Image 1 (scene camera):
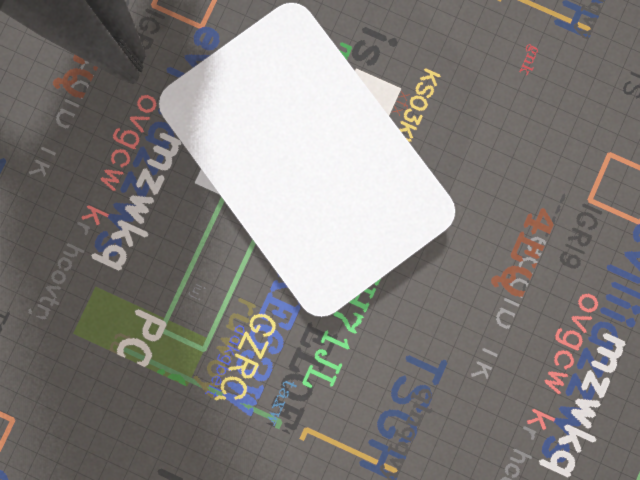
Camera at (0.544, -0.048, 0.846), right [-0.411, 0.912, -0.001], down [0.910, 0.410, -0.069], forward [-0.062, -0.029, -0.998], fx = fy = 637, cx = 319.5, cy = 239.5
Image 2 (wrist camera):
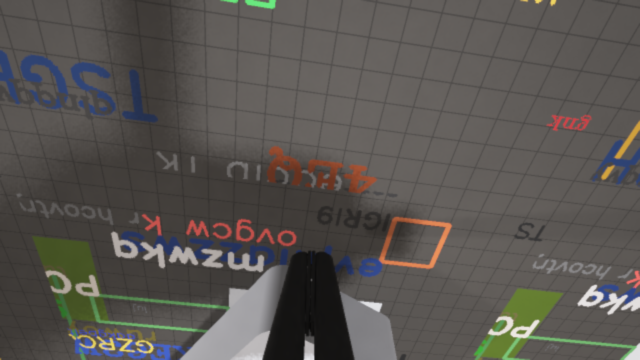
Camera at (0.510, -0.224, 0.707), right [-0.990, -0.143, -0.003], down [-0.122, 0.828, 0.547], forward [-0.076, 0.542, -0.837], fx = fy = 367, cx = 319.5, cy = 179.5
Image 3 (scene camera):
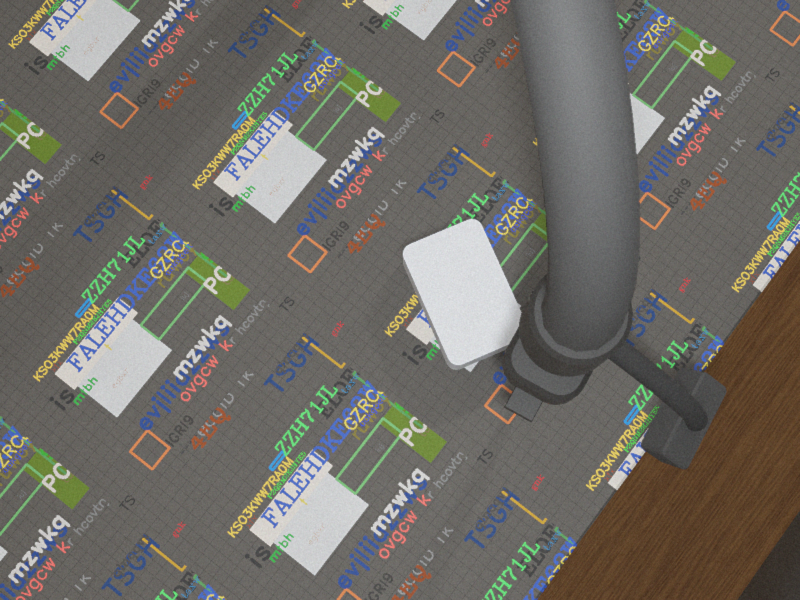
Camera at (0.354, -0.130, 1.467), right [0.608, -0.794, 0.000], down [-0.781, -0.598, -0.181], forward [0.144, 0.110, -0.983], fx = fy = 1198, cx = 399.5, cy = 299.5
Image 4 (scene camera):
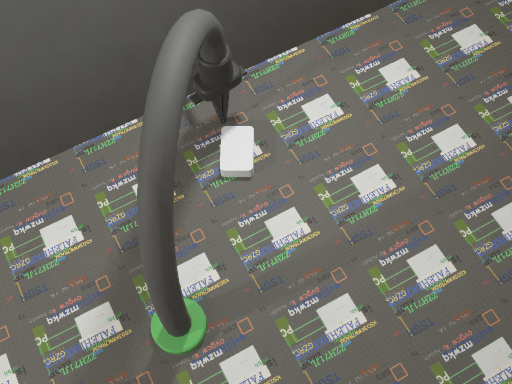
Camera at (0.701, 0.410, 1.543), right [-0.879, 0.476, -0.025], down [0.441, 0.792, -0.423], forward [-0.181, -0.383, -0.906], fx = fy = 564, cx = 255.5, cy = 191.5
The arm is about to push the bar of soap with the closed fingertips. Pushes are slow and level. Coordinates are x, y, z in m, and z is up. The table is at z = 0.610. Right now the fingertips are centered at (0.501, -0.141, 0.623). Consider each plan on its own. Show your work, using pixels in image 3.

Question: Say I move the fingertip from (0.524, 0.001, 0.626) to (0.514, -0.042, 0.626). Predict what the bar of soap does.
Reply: Center of mass: (464, 294)
Path: (398, 218) to (438, 264)
The line of the push goes through the center of mass.
That leaves almost no lever to turn it.
Answer: It slides along with almost no turn.

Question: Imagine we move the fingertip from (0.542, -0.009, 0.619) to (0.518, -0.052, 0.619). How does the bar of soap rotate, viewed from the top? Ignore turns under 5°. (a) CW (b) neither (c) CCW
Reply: Center of mass: (464, 294)
Path: (425, 210) to (452, 270)
The line of the push goes through the center of mass.
That leaves almost no lever to turn it.
Answer: b

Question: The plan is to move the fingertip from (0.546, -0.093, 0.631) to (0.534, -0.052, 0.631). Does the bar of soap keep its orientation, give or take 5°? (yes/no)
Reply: Center of mass: (464, 294)
Path: (522, 270) to (467, 249)
Looking along the push, its line passes 0.030 m right of the center of mass.
Pushing on the right turns it counterclockwise.
Answer: no

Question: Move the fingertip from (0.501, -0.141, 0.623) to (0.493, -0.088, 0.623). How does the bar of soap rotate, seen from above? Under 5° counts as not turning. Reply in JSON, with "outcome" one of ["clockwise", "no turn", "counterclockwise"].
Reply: Center of mass: (464, 294)
Path: (537, 362) to (471, 325)
Looking along the push, its line passes 0.017 m left of the center of mass.
Pushing on the left turns it clockwise.
Answer: {"outcome": "clockwise"}
